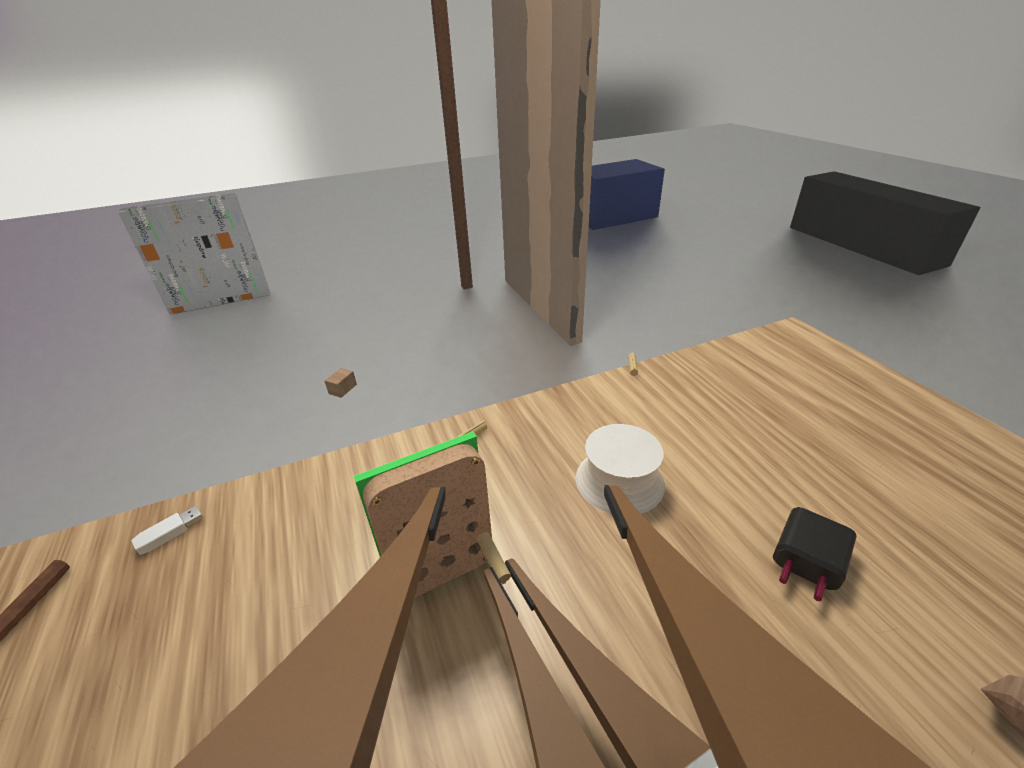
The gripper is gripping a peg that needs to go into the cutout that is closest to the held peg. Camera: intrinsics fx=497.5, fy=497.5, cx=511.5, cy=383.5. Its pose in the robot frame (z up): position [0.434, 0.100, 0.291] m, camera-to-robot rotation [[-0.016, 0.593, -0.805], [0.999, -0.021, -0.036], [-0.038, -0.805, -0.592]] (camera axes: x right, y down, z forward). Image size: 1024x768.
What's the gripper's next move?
Tilt the peg's rear end 3° to the right and 2° nearer to the camera, pivoting on its tip. Roll it 5° anticlockwise, as seen from its rear end. Shift the peg 2.4 mm to the left and 1.3 mm nearer to the camera. Then push it straight in.
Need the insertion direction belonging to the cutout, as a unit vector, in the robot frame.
[-0.87, -0.49, 0.00]
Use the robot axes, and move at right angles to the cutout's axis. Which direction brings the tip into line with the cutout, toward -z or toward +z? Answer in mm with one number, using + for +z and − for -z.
0.7
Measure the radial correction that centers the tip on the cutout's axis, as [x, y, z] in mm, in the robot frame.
[1.3, -2.3, 0.7]
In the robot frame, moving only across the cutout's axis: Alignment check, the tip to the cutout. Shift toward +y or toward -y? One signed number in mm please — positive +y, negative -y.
-2.3
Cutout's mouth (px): [472, 526]
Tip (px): [483, 536]
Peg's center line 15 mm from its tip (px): [493, 557]
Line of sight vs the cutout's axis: 54°
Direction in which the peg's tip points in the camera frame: [-0.44, -0.56, 0.70]
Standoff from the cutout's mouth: 9.2 mm
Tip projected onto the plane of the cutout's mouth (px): [476, 525]
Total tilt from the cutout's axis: 4°
